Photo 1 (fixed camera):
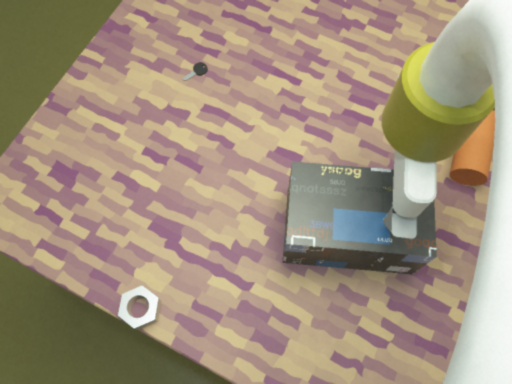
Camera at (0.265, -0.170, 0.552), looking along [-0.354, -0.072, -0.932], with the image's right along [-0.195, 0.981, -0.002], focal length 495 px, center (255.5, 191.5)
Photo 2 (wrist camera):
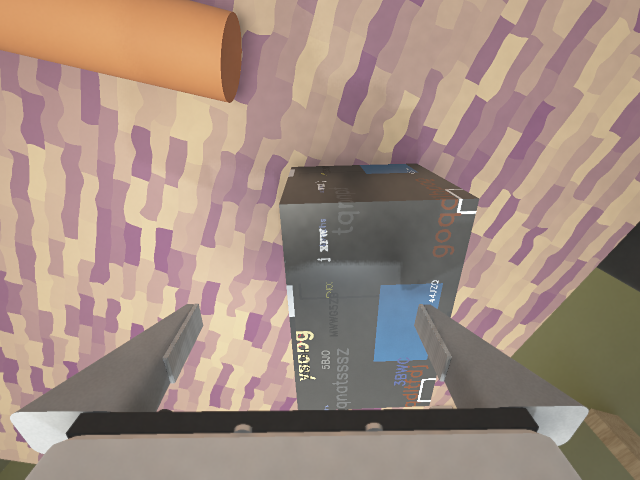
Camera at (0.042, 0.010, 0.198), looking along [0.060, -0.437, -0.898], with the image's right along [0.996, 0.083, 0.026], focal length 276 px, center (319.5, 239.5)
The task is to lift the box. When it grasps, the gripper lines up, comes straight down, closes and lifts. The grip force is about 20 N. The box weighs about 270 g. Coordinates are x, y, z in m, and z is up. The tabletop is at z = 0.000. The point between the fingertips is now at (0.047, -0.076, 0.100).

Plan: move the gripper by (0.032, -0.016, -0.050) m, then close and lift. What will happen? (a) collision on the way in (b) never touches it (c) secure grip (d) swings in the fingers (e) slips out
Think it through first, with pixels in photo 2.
Open fingertips: (283, 283) and (432, 283)
Their height above the table: 0.050 m
Way in: clear.
The fingers overlap it by 0.032 m from their tips.
Width at the pads: 0.089 m
Once gripped, the pads press on it head-on.
Weight: about 270 g
Center of mass: (358, 283), 0.008 m horizontally from the middle of where it's gripped
The pads can hold that.
Answer: c
